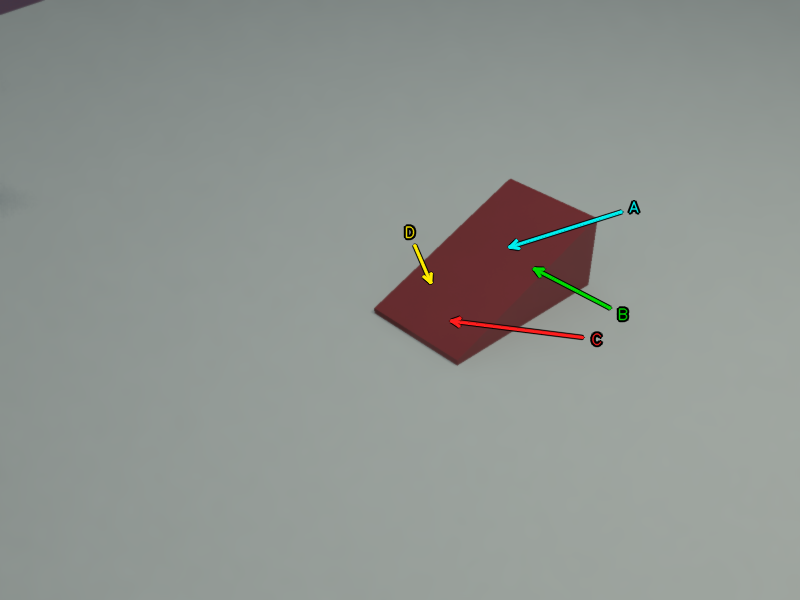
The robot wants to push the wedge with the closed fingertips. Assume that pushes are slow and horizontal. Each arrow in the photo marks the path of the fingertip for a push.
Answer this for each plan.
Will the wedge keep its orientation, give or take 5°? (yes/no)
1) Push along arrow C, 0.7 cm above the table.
no
